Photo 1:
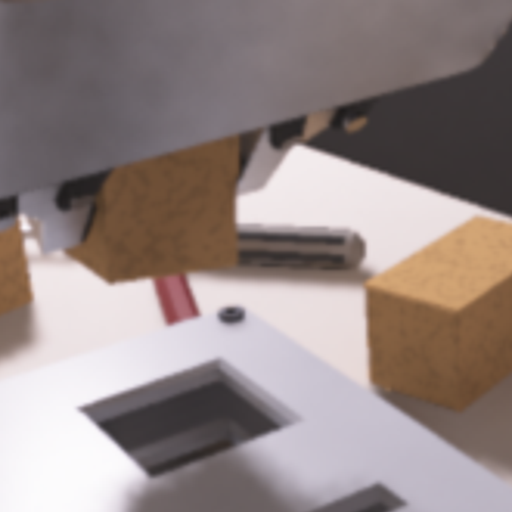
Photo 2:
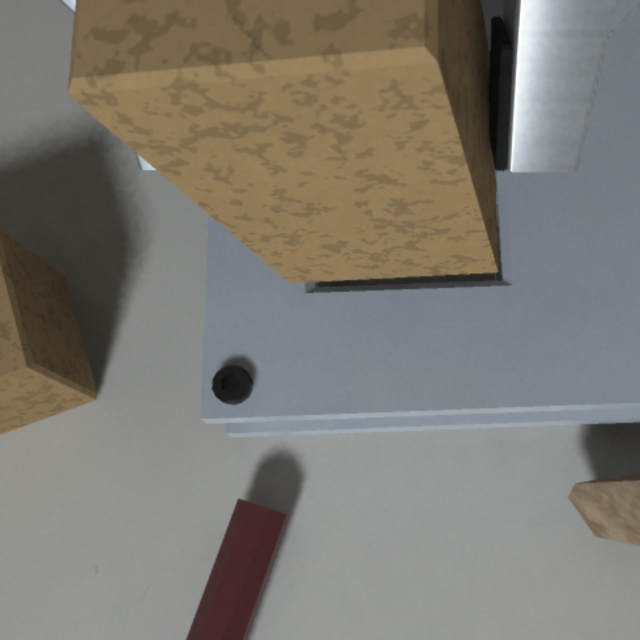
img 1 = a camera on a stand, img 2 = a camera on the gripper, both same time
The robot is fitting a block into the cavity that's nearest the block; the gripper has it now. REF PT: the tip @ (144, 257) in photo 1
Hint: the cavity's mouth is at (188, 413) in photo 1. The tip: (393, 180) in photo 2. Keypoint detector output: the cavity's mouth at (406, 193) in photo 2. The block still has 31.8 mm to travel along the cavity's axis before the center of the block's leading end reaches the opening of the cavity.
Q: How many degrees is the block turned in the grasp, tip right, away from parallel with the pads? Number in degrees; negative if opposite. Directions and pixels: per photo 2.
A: 9
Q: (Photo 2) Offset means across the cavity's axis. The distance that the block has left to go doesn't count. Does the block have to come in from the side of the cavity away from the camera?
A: No
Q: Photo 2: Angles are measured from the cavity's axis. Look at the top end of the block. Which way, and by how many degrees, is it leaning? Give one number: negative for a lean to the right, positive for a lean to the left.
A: +8°
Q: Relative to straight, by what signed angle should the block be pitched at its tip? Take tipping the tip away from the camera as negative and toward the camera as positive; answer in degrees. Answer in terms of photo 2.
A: +2°
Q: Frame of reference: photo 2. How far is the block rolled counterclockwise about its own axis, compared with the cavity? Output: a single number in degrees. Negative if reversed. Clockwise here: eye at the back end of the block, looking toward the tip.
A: -2
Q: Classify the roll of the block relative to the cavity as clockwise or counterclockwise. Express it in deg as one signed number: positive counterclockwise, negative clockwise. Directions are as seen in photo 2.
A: -2
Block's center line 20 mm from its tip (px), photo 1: (142, 164)
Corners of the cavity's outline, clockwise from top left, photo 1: (83, 408), (218, 361), (295, 419), (153, 473)
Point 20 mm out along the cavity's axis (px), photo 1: (177, 330)
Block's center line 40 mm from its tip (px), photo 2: (306, 11)
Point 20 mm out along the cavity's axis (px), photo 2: (399, 138)
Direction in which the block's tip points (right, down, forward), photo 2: [0.14, 0.20, 0.97]
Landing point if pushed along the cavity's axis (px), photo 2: (406, 261)
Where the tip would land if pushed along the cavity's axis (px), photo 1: (161, 390)
